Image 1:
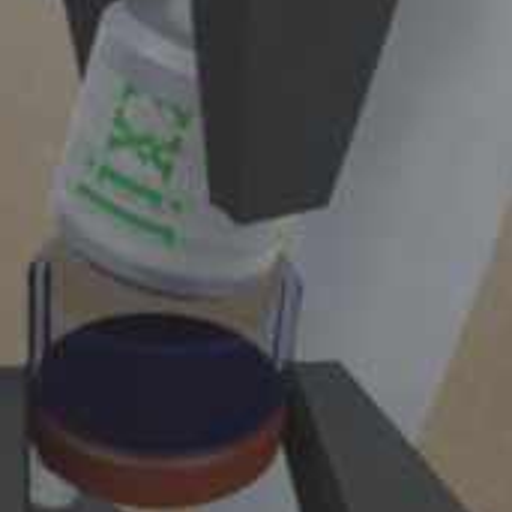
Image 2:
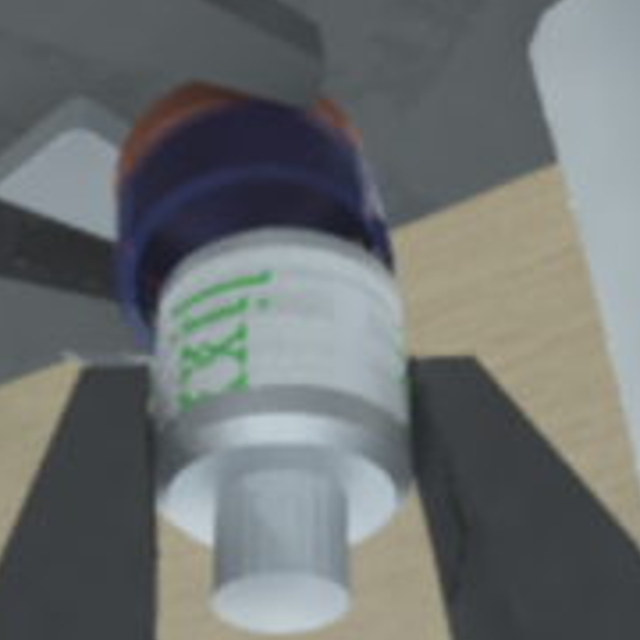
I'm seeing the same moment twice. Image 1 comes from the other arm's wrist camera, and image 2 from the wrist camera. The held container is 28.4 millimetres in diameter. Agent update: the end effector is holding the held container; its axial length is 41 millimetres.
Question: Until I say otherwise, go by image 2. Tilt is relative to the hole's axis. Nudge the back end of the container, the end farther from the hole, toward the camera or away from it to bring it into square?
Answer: Toward the camera
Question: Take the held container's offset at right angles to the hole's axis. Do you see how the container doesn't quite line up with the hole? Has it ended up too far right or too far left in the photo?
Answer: It's ended up too far right.
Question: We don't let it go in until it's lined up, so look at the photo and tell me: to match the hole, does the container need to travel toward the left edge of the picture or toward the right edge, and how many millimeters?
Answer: Toward the left edge, 2 mm
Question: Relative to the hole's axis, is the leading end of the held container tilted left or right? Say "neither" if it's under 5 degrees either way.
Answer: right
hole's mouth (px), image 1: (164, 277)
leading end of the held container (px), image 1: (157, 245)
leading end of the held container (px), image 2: (279, 296)
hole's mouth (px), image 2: (256, 282)
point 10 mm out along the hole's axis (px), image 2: (265, 334)
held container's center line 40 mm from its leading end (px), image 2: (281, 598)
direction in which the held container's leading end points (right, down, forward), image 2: [0.06, -0.68, 0.73]
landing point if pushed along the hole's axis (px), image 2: (277, 281)
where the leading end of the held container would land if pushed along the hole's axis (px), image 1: (155, 267)
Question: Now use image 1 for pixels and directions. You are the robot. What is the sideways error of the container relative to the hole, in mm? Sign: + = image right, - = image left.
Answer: -1 mm
